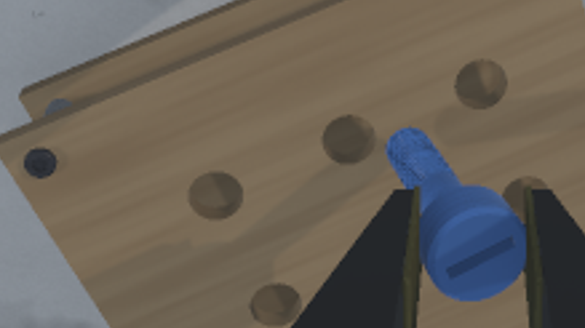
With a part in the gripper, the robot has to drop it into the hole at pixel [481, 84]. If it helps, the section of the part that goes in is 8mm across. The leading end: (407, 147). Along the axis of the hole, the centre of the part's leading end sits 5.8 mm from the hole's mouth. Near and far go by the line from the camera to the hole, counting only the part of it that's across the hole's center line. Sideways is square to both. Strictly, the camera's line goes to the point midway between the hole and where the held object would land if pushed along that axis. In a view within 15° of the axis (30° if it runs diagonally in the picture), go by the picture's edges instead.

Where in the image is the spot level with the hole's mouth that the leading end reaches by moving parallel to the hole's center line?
(402, 134)
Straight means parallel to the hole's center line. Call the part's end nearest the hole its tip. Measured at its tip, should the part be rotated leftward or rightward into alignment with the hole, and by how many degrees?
Rightward, 6°
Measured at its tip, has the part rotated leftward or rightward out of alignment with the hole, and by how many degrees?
Leftward, 6°
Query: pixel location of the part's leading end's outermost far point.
(415, 164)
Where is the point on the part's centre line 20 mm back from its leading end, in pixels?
(440, 196)
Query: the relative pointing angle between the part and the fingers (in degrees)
18
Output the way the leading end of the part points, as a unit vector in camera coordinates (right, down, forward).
[-0.31, -0.38, 0.87]
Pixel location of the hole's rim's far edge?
(490, 106)
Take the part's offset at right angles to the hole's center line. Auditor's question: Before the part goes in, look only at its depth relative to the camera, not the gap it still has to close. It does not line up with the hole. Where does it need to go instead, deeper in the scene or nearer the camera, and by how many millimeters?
Nearer the camera, 2.3 mm
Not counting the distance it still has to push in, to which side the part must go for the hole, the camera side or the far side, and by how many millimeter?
To the camera side, 2.3 mm.
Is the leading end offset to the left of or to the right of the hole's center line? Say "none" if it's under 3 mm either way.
left
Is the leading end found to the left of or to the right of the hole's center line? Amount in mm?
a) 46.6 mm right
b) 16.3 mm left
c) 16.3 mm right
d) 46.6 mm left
b
